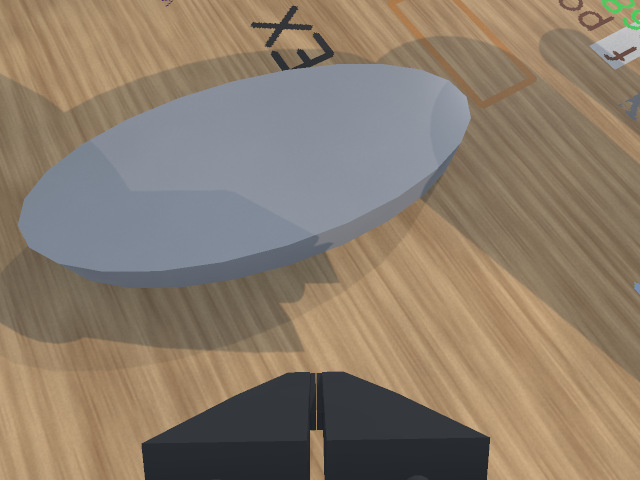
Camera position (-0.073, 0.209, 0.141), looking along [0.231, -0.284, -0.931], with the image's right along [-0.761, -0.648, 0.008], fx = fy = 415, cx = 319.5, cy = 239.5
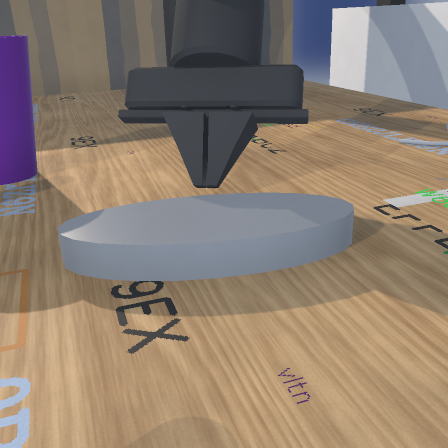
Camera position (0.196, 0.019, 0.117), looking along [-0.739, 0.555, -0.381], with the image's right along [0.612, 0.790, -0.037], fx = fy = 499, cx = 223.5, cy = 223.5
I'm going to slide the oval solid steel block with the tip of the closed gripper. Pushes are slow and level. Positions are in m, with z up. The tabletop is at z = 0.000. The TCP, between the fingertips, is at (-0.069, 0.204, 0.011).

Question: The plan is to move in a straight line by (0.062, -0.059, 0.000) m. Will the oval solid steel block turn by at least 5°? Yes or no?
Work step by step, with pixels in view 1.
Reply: The push goes from (316, 380) to (292, 141).
In view 1, it goes mostly up.
The center of mass is at (261, 171).
The push's line passes right of the center of mass.
Pushing up, right of the center of mass, turns it counterclockwise.
Answer: Yes
